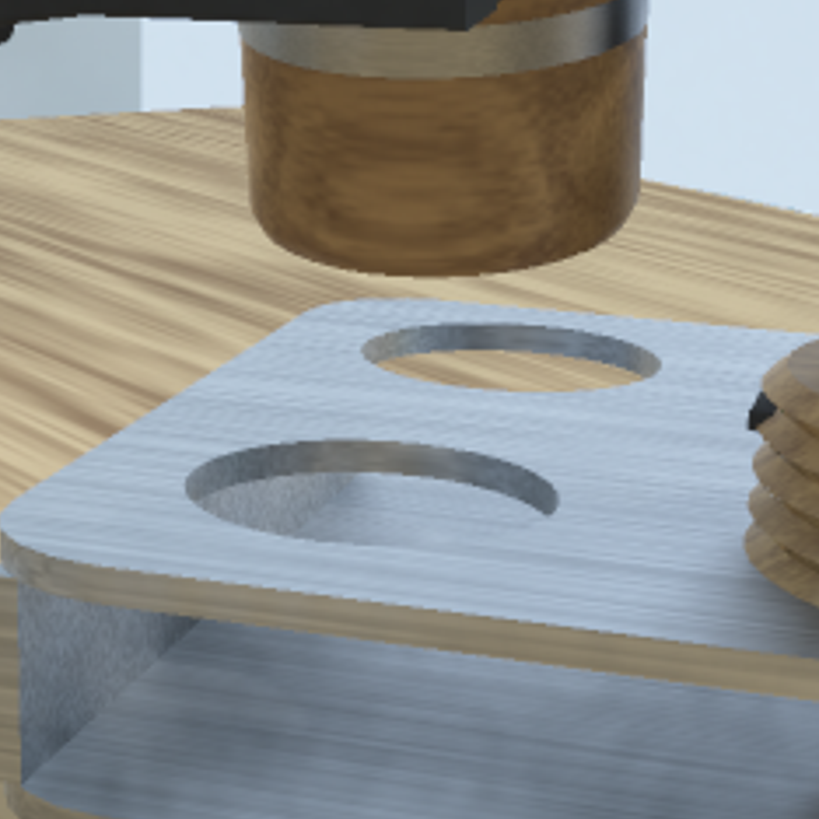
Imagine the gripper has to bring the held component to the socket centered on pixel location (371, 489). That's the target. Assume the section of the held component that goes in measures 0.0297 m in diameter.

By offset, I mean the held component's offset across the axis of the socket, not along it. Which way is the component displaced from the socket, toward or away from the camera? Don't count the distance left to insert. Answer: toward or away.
toward
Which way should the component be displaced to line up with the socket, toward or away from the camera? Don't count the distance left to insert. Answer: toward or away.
away
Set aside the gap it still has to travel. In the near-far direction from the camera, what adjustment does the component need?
Move it farther from the camera.
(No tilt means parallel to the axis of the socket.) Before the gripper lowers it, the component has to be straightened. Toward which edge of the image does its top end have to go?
Right
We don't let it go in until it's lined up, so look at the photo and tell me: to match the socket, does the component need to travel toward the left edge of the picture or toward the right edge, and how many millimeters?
Toward the left edge, 5 mm
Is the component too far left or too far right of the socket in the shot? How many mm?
Right, 5 mm
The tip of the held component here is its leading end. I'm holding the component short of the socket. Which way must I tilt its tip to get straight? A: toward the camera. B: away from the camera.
A
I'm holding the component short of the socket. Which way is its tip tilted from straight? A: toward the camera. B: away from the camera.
B
